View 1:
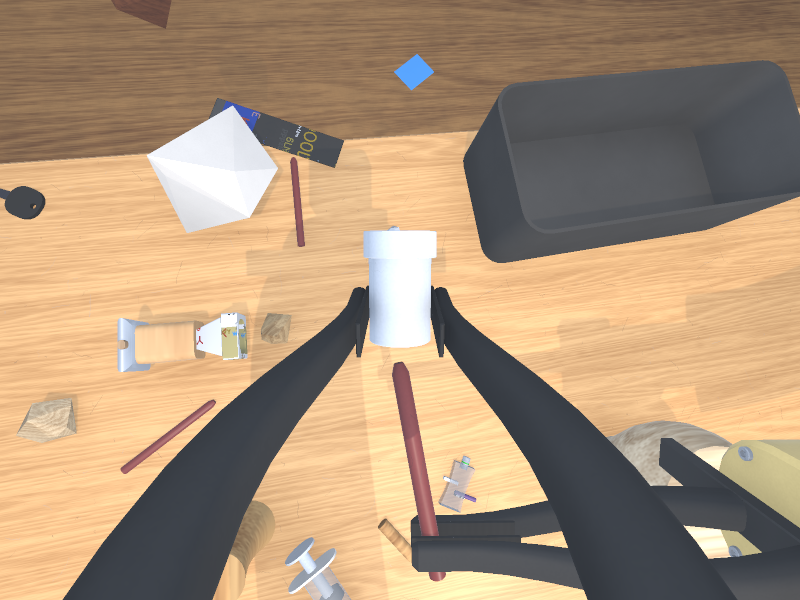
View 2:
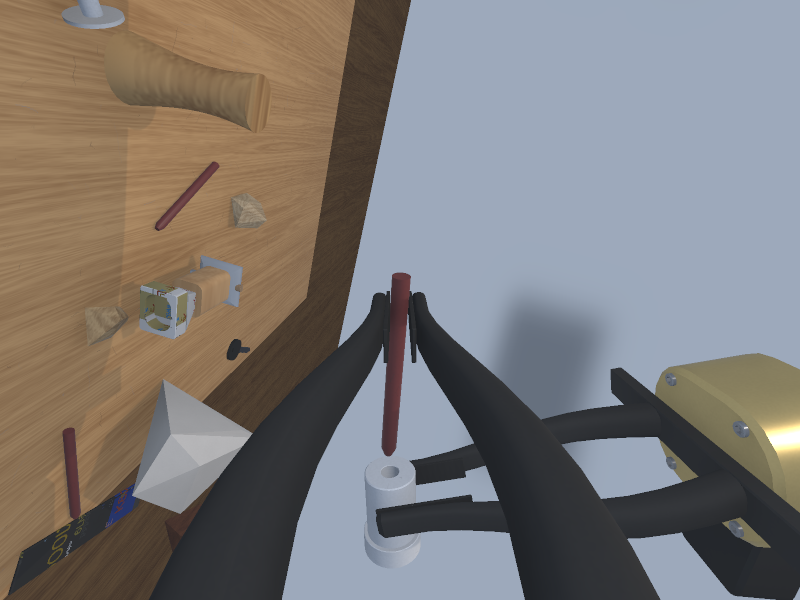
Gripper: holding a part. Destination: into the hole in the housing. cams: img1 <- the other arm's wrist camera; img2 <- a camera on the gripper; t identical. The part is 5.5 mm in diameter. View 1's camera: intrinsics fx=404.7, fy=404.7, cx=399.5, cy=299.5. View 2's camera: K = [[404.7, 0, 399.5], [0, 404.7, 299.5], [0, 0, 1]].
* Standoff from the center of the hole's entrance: 8 mm
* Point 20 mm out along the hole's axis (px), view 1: (400, 400)
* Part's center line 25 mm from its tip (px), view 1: (412, 439)
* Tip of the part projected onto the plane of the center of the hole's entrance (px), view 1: (398, 339)
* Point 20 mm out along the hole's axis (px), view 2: (388, 424)
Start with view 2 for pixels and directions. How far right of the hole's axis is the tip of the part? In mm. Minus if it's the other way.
0
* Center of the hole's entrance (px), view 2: (389, 471)
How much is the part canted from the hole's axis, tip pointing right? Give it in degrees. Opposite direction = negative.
-4.8
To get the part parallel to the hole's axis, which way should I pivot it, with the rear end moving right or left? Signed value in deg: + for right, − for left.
-4.8
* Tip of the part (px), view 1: (398, 362)
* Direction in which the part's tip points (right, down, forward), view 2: [-0.07, 0.90, 0.44]
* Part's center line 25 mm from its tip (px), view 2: (392, 399)
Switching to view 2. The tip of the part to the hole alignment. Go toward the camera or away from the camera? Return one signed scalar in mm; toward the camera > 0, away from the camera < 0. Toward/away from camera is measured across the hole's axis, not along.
0
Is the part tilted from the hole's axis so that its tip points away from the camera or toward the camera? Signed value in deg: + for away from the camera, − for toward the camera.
10.6
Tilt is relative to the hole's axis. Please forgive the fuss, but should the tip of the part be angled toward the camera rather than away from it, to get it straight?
Yes
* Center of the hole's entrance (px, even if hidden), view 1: (400, 340)
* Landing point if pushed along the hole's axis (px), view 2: (389, 470)
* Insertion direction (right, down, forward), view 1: [0.00, -0.99, -0.14]
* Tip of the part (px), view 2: (388, 453)
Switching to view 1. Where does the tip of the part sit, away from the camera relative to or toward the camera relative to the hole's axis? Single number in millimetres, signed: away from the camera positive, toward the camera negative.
0
